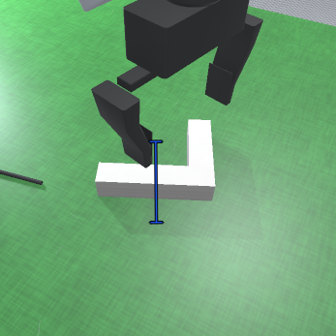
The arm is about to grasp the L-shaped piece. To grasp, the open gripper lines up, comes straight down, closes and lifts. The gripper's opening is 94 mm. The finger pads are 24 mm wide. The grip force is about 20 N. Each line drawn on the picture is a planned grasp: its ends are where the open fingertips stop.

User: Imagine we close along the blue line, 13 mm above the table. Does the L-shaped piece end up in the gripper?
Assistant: Yes
